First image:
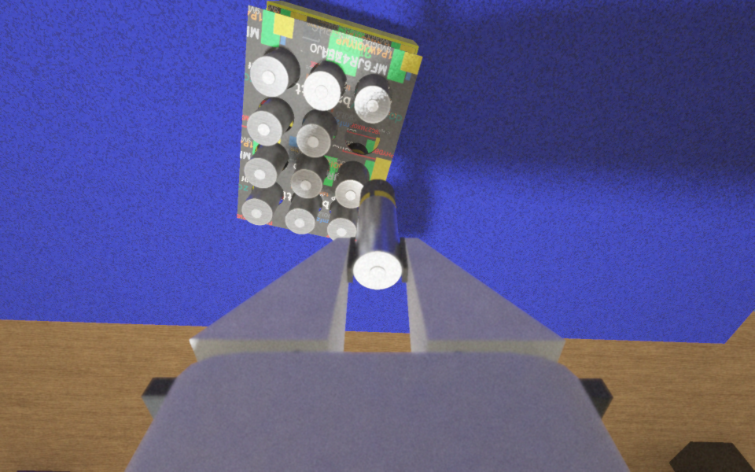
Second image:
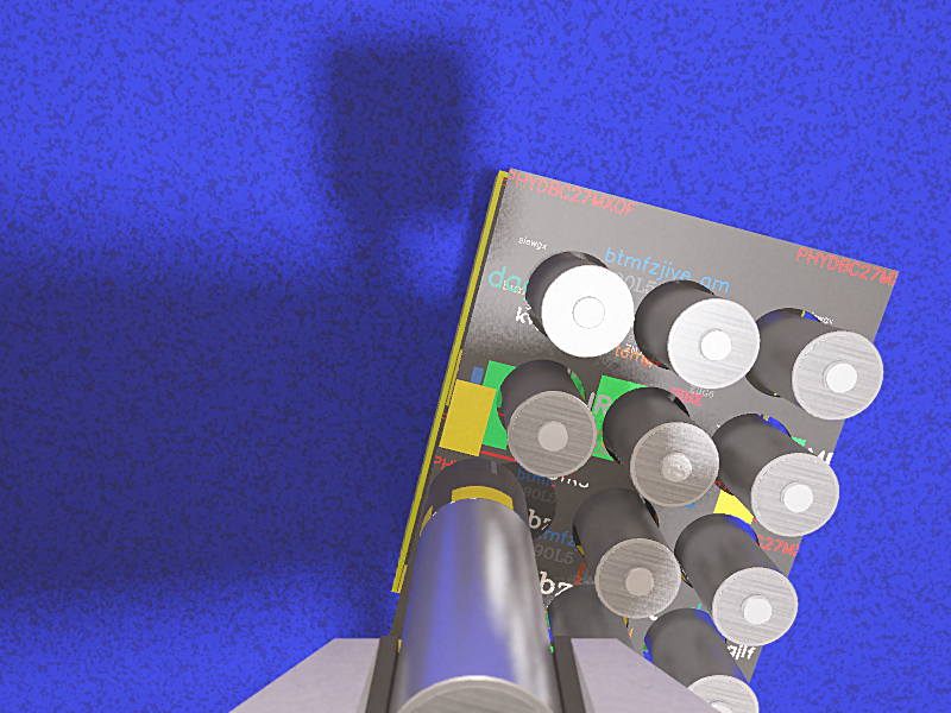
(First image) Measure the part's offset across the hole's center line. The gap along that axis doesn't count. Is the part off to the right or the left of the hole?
It's off to the right.

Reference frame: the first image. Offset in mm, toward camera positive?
-16.2 mm

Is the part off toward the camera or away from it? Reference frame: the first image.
away
